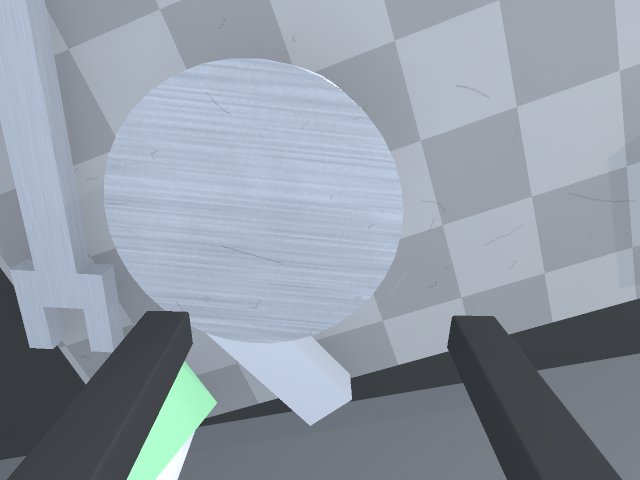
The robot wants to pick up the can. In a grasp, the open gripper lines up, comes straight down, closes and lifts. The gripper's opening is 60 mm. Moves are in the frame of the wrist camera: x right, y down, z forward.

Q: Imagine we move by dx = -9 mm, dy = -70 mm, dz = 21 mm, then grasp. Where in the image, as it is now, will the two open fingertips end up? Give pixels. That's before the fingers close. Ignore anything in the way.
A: (184, 66) and (395, 68)

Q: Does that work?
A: No.
